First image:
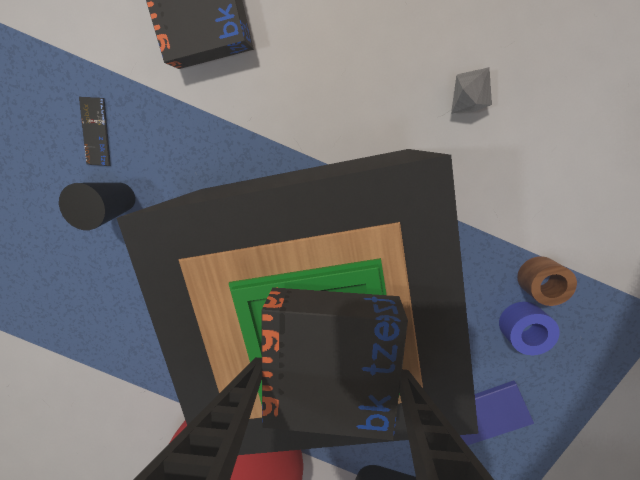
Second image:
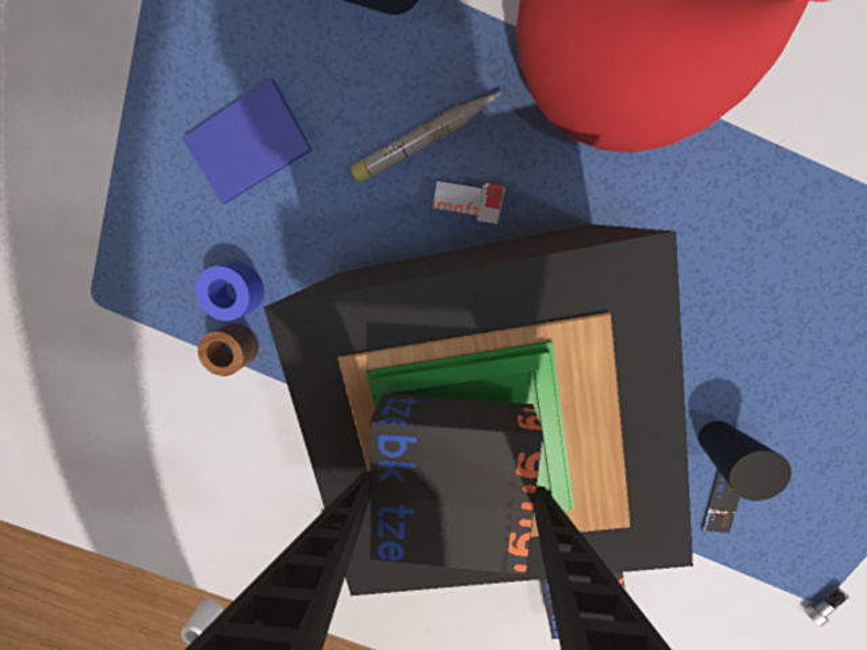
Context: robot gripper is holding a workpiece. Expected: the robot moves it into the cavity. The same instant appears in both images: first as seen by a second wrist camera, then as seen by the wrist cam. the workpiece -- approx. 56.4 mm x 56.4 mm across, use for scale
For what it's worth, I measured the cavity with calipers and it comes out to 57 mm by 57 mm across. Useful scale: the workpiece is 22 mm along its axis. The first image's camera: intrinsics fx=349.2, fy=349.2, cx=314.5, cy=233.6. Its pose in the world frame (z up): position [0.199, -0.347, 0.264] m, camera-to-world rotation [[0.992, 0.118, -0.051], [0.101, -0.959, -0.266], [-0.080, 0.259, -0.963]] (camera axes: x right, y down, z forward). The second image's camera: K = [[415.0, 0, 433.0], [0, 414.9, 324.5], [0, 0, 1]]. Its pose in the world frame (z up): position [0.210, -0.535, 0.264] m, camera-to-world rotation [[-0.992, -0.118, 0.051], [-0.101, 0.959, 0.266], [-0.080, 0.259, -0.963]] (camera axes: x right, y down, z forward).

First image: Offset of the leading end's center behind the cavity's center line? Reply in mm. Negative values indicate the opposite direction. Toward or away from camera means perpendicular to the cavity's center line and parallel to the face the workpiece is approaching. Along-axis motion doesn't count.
-4

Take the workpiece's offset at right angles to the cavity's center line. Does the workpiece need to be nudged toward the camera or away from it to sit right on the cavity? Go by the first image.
Away from it

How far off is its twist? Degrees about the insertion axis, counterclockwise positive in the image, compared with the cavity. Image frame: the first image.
-13

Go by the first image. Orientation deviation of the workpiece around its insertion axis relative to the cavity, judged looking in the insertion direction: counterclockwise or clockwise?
clockwise
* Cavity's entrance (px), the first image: [316, 345]
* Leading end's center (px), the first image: [331, 346]
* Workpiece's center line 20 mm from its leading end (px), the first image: [330, 374]
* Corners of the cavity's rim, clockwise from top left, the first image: [247, 301], [365, 283], [383, 388], [273, 400]
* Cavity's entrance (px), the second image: [472, 447]
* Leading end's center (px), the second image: [453, 463]
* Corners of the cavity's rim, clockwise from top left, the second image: [389, 393], [534, 371], [552, 499], [418, 513]
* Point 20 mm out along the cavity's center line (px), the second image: [473, 477]
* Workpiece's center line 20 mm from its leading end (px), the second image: [451, 497]
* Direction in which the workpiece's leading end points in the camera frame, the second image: [0.08, -0.26, 0.96]
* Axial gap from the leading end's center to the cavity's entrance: 6 mm
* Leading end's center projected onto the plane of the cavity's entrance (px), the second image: [453, 454]
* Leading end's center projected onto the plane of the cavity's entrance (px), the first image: [332, 339]

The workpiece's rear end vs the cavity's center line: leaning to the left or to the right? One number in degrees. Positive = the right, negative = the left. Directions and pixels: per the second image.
0
